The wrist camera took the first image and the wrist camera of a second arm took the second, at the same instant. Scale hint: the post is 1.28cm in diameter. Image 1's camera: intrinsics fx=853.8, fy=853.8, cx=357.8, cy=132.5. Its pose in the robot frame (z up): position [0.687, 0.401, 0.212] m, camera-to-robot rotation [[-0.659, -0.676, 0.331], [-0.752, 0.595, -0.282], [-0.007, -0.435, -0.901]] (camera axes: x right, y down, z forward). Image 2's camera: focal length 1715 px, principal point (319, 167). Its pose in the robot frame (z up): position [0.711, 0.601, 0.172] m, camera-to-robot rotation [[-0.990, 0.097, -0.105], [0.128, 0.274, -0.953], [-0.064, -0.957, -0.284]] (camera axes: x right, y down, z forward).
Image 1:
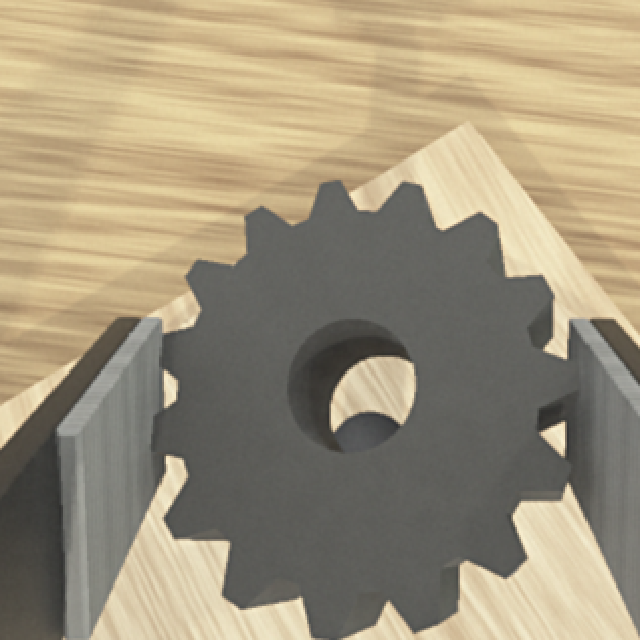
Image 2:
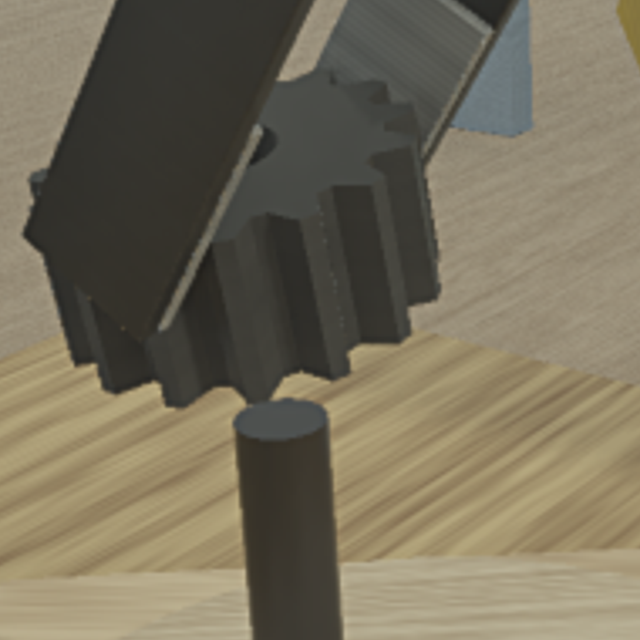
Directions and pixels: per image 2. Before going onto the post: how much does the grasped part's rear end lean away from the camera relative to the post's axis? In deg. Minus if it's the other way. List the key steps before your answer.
Lower end at (254, 299)
10 mm back along its center line: (239, 232)
If it were straight, that would be at (248, 227)
The difference has a component of 3.6 px closer to the camera
At about 2.44 px/mm, that's 3.6 / 2.44 = 1.5 mm
Its rear end leans asin(1.5 / 10) = 9° that way, so its lower end points farther from the camera
Answer: -9

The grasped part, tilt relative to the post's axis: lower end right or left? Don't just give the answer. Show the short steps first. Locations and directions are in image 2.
Lower end at (254, 299)
10 mm back along its center line: (239, 232)
If it were straight, that would be at (248, 227)
The difference has a component of 9.2 px left
At about 7.72 px/mm, that's 9.2 / 7.72 = 1.2 mm
Its rear end leans asin(1.2 / 10) = 7° that way, so its lower end points right
Answer: Right

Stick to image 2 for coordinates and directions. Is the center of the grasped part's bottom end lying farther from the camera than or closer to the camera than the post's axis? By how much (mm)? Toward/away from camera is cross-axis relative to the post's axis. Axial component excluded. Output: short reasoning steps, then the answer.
Lower end at (254, 299), post at (280, 418)
Gap along the axis ≈ 15.6 mm
Pushed straight on, it lands at (262, 407)
Its miss has a component of 12.3 px farther from the camera
Scale that way ≈ 3.14 px/mm
Offset = 12.3 / 3.14 = 3.9 mm
Answer: 3.9 mm farther
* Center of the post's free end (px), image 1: (370, 455)
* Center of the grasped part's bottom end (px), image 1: (383, 411)
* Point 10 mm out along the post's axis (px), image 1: (370, 448)
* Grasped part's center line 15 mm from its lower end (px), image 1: (362, 393)
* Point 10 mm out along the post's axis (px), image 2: (275, 348)
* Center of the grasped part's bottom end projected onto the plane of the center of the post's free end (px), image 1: (381, 426)
